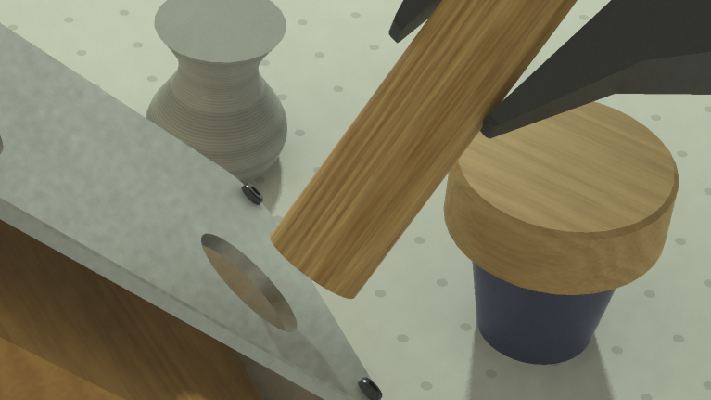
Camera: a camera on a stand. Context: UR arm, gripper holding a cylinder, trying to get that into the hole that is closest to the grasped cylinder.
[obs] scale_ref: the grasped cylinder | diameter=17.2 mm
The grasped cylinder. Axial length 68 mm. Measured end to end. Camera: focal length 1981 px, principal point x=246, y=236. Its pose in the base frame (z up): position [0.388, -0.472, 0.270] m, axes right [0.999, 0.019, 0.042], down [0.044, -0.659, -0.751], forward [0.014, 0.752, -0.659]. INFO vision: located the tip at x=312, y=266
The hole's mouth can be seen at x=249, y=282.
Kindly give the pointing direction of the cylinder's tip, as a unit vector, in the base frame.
[-0.53, -0.36, -0.76]

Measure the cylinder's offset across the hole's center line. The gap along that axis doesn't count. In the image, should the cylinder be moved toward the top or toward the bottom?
Top

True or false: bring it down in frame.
False

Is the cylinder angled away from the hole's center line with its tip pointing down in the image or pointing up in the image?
down

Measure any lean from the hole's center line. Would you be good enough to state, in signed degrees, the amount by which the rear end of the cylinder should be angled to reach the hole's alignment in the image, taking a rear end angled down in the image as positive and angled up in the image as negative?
+9.4°

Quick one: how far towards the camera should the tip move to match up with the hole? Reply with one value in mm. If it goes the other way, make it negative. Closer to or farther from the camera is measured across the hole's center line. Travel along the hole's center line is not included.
0.2

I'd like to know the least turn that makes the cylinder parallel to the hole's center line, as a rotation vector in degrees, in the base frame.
[3, 7, -5]
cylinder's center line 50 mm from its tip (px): x=496, y=17
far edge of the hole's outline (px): x=262, y=271
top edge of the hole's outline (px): x=203, y=234
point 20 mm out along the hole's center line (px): x=335, y=199
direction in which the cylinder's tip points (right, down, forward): [-0.57, 0.79, 0.22]

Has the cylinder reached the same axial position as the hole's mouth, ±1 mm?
no
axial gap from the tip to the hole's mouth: 9.6 mm
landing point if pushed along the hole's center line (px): x=272, y=305
